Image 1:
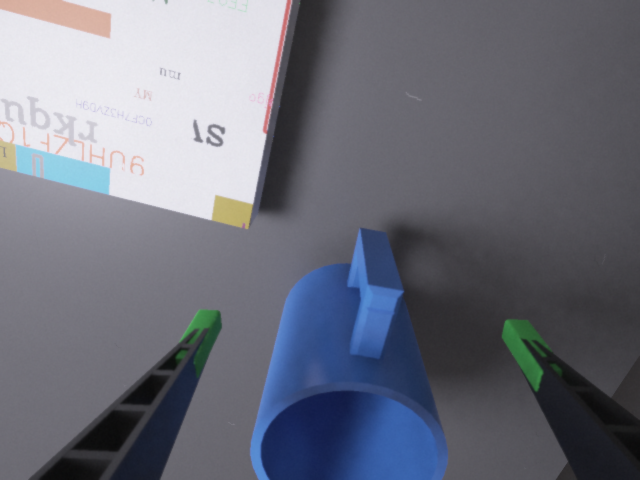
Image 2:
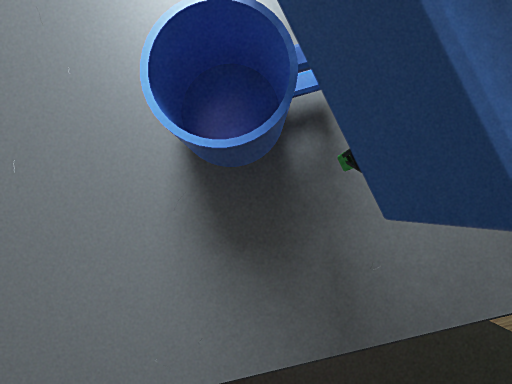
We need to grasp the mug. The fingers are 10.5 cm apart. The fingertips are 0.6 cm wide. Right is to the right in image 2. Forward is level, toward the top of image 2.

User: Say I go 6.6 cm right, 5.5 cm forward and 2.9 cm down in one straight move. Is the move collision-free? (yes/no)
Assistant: yes
